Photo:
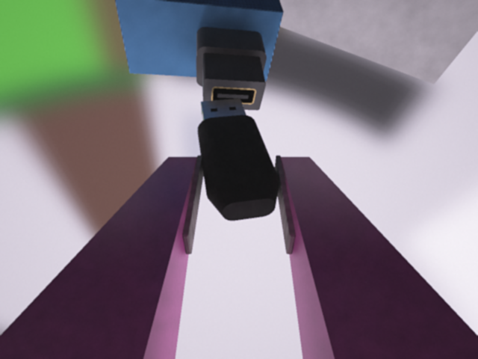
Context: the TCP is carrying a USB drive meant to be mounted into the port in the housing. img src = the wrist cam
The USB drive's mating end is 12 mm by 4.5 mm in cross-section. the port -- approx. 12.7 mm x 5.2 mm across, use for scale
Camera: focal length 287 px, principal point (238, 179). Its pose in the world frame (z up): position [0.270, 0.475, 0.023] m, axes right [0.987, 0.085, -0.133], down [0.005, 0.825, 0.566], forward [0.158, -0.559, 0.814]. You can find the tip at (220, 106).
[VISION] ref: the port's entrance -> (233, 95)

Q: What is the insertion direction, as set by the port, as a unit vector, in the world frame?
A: [0.00, -1.00, 0.00]
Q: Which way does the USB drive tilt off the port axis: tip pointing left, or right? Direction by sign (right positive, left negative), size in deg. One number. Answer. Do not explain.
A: -6
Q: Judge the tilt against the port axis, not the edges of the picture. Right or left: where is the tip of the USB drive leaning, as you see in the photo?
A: left
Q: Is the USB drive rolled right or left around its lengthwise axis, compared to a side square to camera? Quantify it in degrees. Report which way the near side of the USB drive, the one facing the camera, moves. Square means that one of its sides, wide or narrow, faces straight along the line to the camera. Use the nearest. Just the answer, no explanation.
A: 12° right
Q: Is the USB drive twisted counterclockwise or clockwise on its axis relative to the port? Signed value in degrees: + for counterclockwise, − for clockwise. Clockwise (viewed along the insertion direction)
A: 5
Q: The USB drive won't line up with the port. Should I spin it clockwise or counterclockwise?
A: Spin it 5° clockwise.
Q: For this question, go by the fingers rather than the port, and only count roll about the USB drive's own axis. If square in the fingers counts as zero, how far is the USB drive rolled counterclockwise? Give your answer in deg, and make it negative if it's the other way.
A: -1
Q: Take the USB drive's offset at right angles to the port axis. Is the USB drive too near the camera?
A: No
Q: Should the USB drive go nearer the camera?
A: Yes
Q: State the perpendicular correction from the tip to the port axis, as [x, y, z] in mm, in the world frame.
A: [4.0, 0.0, -1.5]
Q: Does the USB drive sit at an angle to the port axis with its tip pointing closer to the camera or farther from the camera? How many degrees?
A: 11° farther
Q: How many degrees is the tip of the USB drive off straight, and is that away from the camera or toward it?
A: 11°, away from the camera
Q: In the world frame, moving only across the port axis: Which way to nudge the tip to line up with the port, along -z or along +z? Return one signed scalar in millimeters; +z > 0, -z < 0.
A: -1.5
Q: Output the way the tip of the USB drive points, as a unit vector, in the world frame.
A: [-0.07, -0.97, 0.21]
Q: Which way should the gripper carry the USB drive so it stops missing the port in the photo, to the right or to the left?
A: It should carry it to the right.
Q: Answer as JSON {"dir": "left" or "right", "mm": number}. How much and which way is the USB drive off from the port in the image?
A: {"dir": "left", "mm": 4.2}
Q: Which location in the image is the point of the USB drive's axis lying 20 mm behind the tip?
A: (231, 146)
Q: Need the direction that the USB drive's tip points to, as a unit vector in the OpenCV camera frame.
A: [-0.18, -0.68, 0.71]
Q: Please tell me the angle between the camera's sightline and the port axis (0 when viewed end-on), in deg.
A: 40
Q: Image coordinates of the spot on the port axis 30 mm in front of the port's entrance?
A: (242, 175)
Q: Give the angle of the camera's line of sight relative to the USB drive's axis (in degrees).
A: 30
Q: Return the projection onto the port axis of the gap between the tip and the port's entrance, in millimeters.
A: 3.3
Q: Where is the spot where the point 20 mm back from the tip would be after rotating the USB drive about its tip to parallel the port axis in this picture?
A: (224, 158)
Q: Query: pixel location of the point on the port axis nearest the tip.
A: (234, 103)
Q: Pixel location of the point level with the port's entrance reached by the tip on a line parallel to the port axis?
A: (220, 98)
